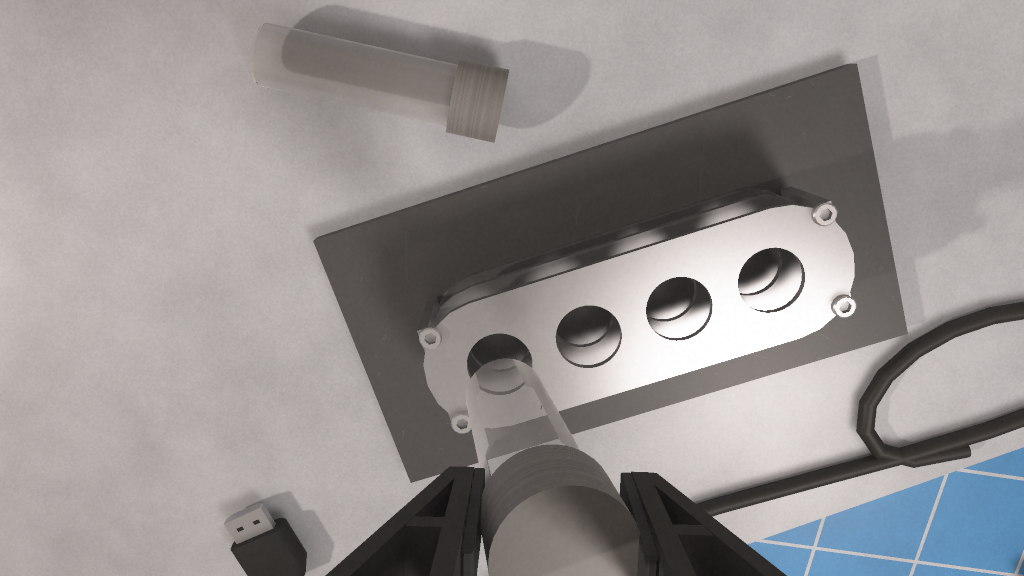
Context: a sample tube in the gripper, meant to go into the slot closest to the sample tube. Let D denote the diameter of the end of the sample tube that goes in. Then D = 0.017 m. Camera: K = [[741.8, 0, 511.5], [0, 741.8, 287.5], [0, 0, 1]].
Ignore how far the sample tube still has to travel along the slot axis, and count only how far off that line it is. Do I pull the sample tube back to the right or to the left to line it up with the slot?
left
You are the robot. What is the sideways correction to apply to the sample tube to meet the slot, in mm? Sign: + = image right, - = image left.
-1.0 mm
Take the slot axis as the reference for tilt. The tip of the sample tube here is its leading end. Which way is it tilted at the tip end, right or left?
left
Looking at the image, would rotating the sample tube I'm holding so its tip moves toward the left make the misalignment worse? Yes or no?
Yes
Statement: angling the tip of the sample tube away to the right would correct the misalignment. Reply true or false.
true
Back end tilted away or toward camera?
toward
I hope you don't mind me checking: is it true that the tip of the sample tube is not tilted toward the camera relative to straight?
Yes
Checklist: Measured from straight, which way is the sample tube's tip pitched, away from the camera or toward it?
The tip is pitched 5.2° away from the camera.
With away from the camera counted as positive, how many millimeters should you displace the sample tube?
6.9 mm
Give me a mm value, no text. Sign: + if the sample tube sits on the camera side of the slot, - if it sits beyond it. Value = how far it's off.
6.9
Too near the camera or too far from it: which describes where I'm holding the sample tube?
Too near the camera.
